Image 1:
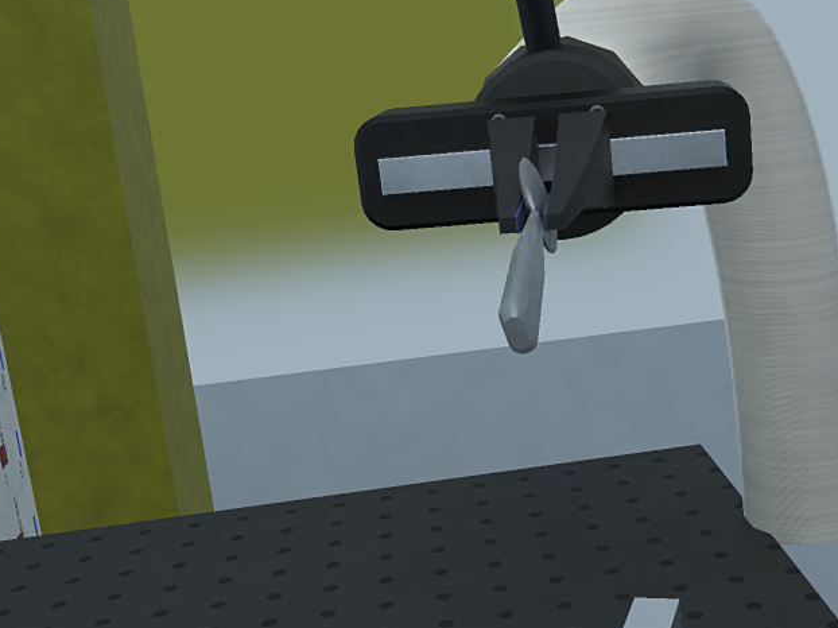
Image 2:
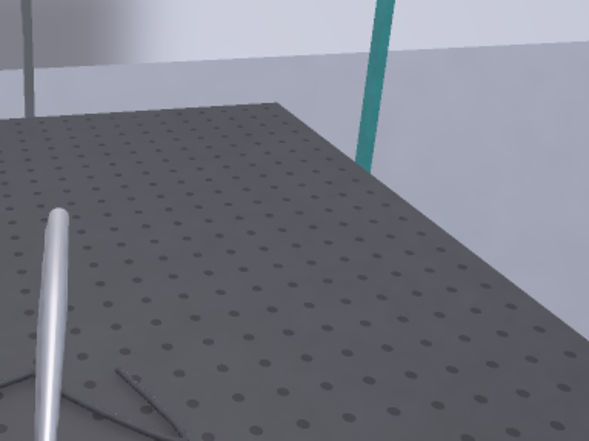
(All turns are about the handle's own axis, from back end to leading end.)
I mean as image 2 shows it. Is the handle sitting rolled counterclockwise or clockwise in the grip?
Clockwise

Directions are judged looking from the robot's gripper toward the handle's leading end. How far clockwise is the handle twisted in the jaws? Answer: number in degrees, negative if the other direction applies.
13.7

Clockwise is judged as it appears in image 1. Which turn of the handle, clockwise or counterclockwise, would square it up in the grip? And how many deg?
13.7° clockwise

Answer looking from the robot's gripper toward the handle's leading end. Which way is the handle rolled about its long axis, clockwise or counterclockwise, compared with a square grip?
Clockwise
